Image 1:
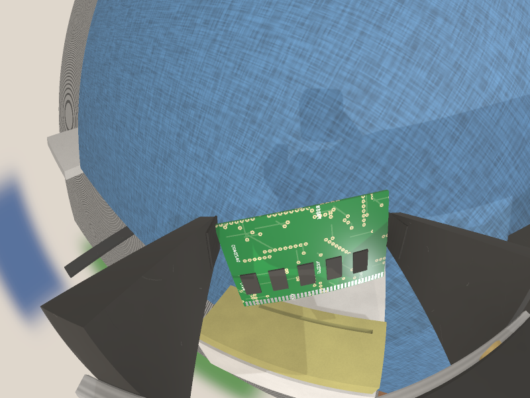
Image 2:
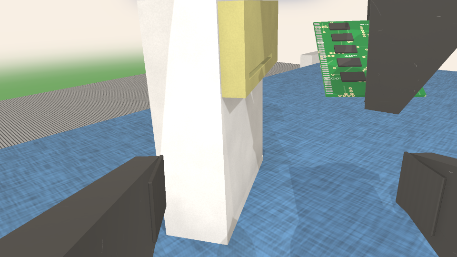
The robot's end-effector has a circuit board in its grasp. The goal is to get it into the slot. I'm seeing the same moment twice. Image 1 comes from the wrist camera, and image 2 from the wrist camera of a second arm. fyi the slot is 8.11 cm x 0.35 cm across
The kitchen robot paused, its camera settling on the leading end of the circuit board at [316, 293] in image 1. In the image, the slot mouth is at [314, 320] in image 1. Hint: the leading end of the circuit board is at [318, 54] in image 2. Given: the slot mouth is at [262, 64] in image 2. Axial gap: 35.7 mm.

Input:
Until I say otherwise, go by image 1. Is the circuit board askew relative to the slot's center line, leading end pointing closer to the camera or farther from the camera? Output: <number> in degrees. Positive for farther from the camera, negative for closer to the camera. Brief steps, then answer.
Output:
Leading end at [316, 293]
50 mm back along its center line: [305, 210]
If it were straight, that would be at [323, 212]
The difference has a component of 1.5 px farther from the camera
At about 1.11 px/mm, that's 1.5 / 1.11 = 1.4 mm
Its rear end leans asin(1.4 / 50) = 2° that way, so its leading end points closer to the camera
Answer: -2
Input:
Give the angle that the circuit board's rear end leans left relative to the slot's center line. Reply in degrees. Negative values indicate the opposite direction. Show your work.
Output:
Leading end at [316, 293]
50 mm back along its center line: [305, 210]
If it were straight, that would be at [323, 212]
The difference has a component of 18.8 px left
At about 2.39 px/mm, that's 18.8 / 2.39 = 7.9 mm
Its rear end leans asin(7.9 / 50) = 9° that way, so its leading end points right
Answer: 9
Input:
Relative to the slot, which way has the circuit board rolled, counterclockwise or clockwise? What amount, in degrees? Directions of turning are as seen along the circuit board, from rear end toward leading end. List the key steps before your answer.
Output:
Across its leading end, its midline runs from [247, 305] to [380, 276]
Matched to the slot, that would run from [255, 285] to [386, 298]
So it's rolled about 26° counterclockwise
Answer: Counterclockwise, 26°
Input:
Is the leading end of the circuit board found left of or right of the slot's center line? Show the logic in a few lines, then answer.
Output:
Leading end at [316, 293], slot at [314, 320]
Gap along the axis ≈ 35.7 mm
Pushed straight in, it lands at [311, 327]
Its miss has a component of 1.7 px left
Scale that way ≈ 1.5 px/mm
Offset = 1.7 / 1.5 = 1.1 mm
Answer: Left
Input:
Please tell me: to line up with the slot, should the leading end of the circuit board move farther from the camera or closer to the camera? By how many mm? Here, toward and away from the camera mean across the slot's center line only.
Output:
Farther, 6.1 mm
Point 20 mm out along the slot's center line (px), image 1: [316, 303]
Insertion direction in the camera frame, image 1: [0.05, 0.91, 0.40]
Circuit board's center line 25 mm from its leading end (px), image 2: [360, 54]
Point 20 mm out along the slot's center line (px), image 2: [293, 64]
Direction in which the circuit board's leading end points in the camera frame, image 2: [-0.99, -0.01, 0.12]
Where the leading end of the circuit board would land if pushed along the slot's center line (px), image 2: [262, 54]
